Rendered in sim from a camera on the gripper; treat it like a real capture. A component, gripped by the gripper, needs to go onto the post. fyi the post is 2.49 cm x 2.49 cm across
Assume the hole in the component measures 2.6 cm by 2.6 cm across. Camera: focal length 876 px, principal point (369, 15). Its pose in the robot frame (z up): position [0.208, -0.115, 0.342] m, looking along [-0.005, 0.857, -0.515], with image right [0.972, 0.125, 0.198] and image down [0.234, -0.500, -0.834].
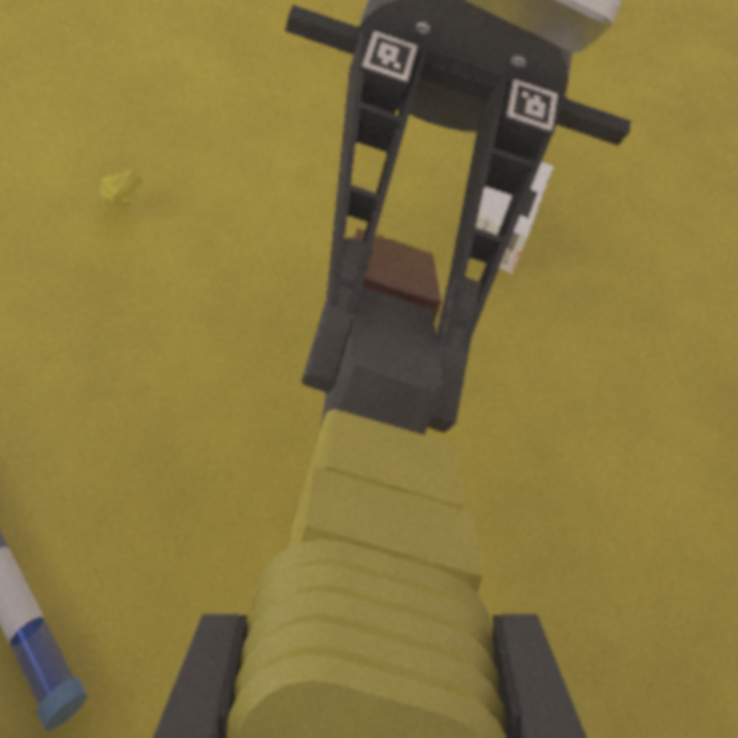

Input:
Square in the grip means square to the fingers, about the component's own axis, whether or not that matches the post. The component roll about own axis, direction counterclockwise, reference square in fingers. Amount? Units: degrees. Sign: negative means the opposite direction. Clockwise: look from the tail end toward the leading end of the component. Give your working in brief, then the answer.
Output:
Across its leading end, its midline runs from (308, 470) to (439, 508)
Square in the fingers, that would run from (306, 488) to (442, 490)
So it's rolled about 16° clockwise
Answer: -16
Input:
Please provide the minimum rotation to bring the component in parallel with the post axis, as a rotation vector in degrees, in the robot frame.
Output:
[0, 0, 0]
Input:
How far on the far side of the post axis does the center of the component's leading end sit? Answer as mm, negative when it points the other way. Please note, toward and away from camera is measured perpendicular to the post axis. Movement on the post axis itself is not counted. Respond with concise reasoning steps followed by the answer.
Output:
Leading end at (374, 489), post at (380, 416)
Gap along the axis ≈ 25.4 mm
Pushed straight on, it lands at (375, 429)
Its miss has a component of 13.3 px away from the camera
Scale that way ≈ 3.88 px/mm
Offset = 13.3 / 3.88 = 3.4 mm
Answer: +3.4
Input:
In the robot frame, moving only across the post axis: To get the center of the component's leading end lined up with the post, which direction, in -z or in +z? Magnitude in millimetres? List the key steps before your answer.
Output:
Move right ≈ 1.3 mm, along [0.98, 0.10, 0.19]
Move away from the camera ≈ -3.4 mm, along [0.22, -0.46, -0.86]
z: 1.3 × 0.19 + -3.4 × -0.86 = 3.2 mm
Answer: 3.2 mm +z
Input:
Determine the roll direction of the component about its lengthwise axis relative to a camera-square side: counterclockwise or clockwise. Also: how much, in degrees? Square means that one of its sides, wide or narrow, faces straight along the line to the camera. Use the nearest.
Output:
15° clockwise
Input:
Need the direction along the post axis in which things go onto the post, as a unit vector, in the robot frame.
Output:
[0.00, 0.88, -0.47]
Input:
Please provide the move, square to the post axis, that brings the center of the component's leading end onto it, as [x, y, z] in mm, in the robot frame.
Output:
[0.5, 1.7, 3.2]
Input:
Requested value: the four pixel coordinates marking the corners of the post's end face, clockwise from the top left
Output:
(354, 364), (433, 391), (406, 468), (328, 441)
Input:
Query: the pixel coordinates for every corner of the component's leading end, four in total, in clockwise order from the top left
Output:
(327, 406), (459, 444), (420, 571), (290, 533)
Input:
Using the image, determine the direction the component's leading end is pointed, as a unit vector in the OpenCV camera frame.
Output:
[0.02, -0.05, 1.00]
